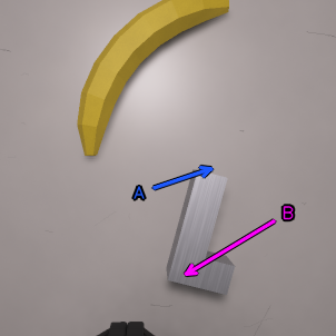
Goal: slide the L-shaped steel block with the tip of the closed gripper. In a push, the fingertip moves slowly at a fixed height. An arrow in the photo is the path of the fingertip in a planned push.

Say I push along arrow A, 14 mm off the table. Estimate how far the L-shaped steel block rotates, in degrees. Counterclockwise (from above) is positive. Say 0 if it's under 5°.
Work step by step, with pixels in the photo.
The push goes from [154, 187] to [210, 168].
In the photo, it goes mostly right.
The center of mass is at [198, 235].
The push's line passes above the center of mass.
Pushing right, above the center of mass, turns it clockwise.
Answer: -25
